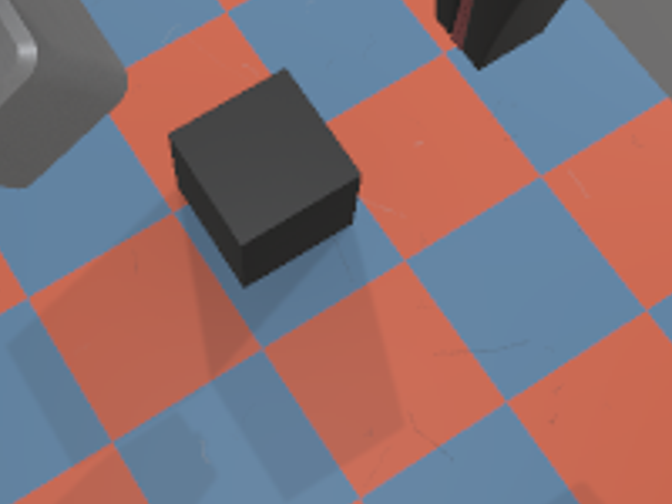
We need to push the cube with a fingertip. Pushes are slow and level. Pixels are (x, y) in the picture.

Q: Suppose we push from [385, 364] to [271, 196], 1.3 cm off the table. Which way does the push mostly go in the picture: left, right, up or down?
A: up

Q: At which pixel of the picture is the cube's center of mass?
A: [264, 180]

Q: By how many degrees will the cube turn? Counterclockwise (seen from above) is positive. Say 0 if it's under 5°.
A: 0
